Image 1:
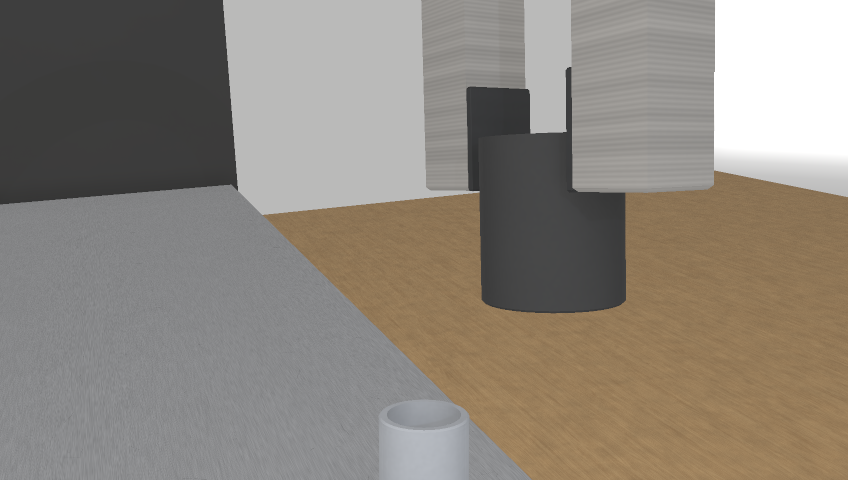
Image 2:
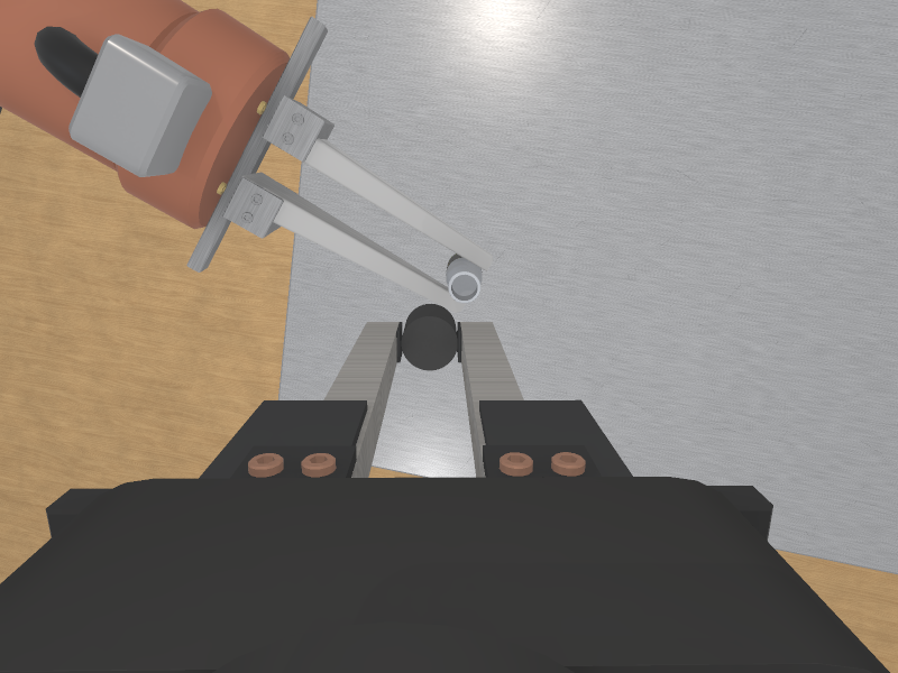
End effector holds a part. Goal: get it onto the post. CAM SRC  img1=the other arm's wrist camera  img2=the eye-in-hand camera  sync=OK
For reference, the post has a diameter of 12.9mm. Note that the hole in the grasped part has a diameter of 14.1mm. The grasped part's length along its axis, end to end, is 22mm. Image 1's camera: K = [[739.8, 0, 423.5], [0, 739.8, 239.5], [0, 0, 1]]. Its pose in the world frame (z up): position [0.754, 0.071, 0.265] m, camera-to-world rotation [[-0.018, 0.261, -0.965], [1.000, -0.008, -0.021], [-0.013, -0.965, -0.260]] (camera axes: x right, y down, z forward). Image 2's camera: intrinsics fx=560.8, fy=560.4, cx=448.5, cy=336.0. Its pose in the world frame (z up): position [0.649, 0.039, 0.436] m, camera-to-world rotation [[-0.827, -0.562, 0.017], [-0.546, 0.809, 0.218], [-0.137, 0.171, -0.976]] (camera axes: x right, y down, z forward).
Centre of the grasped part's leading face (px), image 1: (552, 300)
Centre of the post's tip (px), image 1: (423, 414)
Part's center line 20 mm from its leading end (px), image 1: (550, 149)
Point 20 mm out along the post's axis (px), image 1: (423, 275)
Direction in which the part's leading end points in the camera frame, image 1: [0.03, 1.00, 0.09]
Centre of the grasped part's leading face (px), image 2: (430, 328)
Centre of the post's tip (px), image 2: (464, 287)
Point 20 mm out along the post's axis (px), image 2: (464, 297)
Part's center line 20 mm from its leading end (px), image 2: (429, 342)
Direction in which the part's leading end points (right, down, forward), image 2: [-0.02, -0.25, 0.97]
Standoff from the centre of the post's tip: 17 mm
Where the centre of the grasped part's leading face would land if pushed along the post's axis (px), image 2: (432, 317)
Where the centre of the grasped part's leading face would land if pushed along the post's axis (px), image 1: (549, 424)
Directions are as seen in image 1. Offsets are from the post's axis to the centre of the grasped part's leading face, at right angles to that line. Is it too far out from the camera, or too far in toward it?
Too far in toward the camera, 3 mm.
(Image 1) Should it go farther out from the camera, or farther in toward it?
Farther out from the camera, 3 mm.
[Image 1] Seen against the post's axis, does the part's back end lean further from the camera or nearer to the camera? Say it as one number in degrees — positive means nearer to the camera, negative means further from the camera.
-1.4
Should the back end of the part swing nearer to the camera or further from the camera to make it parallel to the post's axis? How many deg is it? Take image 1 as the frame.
Nearer, 1.4°
